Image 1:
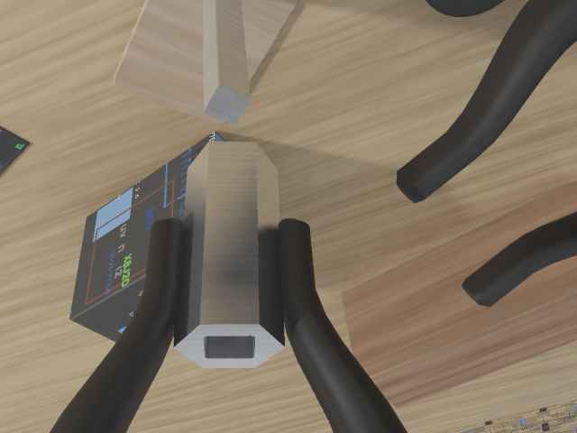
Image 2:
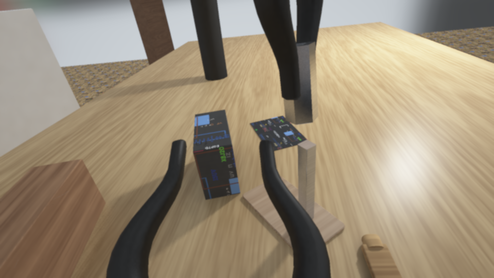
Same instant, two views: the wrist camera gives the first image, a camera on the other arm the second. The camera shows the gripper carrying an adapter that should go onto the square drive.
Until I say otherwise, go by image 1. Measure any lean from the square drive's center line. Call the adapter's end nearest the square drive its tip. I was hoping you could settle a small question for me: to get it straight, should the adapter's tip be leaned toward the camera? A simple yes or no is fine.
No

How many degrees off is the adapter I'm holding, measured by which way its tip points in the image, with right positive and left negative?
3°

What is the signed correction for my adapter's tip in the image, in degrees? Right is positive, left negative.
-3°

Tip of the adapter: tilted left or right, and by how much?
Right by 3°

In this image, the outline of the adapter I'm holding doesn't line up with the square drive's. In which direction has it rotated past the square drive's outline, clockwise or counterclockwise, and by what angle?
Counterclockwise, 26°.

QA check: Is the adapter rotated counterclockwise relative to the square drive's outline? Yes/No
Yes

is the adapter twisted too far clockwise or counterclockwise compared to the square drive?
counterclockwise

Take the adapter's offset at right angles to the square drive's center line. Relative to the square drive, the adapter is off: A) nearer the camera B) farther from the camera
B

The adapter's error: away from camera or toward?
Away from the camera.

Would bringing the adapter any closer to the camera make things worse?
No
